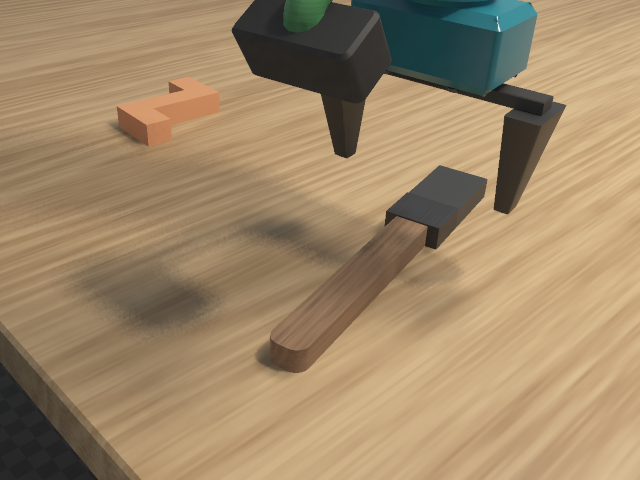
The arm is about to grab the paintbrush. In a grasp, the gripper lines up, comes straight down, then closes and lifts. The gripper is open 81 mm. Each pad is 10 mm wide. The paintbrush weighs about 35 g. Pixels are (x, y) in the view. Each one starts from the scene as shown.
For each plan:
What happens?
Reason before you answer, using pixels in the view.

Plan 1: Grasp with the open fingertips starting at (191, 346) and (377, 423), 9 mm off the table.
Way in: clear.
Between the pads: nothing. They close 11 mm to the side of it.
Answer: The fingers miss it, and close on air.

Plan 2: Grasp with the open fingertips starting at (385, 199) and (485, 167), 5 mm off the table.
Way in: clear.
The fingers overlap it by 7 mm from their tips.
They meet a corner or a slope.
That's too steep for friction to hold.
Answer: It slips out as the fingers close.
